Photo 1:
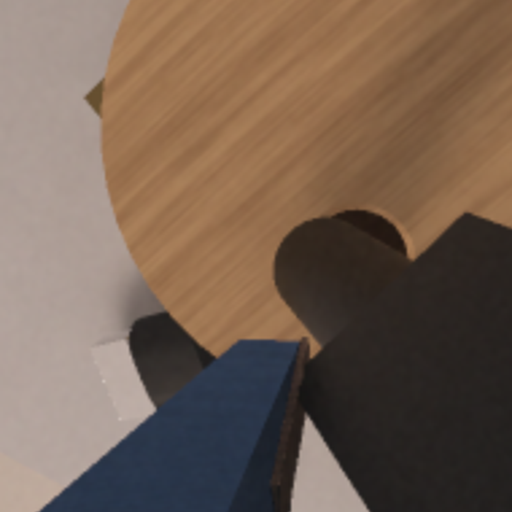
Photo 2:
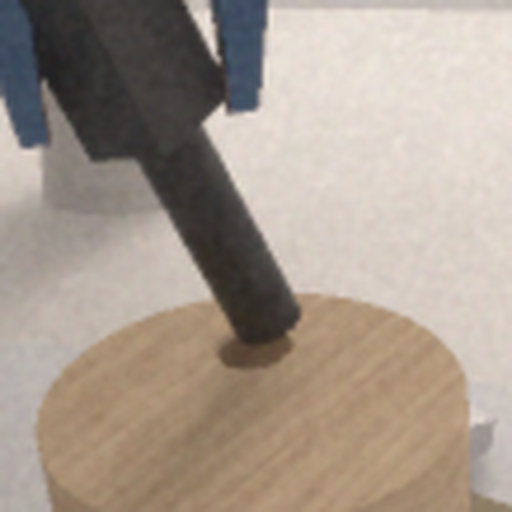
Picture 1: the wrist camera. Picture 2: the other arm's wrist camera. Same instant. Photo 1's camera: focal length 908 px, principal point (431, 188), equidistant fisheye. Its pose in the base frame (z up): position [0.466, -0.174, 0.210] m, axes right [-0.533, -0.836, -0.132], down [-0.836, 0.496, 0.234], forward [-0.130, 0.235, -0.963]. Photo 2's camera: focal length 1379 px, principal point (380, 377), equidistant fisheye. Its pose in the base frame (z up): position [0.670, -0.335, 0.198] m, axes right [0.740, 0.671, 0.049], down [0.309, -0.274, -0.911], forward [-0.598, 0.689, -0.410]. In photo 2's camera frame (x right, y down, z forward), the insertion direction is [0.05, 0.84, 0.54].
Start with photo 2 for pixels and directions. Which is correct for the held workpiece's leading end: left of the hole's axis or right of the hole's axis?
right
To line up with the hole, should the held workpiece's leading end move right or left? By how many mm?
4.9 mm left
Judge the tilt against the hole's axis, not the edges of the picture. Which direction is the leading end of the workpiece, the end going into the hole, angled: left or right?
right
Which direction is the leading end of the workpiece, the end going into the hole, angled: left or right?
right
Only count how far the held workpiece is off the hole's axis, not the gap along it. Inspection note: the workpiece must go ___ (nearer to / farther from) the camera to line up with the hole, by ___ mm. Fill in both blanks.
Nearer to, 0.8 mm
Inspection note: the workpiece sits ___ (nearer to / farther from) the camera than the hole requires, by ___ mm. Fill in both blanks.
Farther from, 0.8 mm
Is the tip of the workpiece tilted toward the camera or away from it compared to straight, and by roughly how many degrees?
Away from the camera, 3°
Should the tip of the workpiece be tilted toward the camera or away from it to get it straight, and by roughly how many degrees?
Toward the camera, 3°
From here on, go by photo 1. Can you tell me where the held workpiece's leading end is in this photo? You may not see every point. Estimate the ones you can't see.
(324, 268)
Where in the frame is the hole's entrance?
(356, 261)
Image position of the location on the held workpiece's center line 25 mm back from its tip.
(364, 303)
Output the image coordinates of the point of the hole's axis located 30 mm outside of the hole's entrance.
(339, 303)
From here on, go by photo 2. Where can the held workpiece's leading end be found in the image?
(269, 323)
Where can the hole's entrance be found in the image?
(252, 347)
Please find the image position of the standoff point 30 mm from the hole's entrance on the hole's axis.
(240, 240)
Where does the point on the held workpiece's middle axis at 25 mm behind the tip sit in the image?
(226, 244)
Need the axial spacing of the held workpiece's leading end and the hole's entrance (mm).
6.0
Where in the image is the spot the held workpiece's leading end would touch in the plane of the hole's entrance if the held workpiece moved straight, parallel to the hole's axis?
(271, 343)
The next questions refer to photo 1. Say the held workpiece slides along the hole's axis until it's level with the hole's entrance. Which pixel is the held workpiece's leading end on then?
(328, 261)
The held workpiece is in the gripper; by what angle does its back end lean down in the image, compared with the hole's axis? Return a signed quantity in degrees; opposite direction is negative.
0
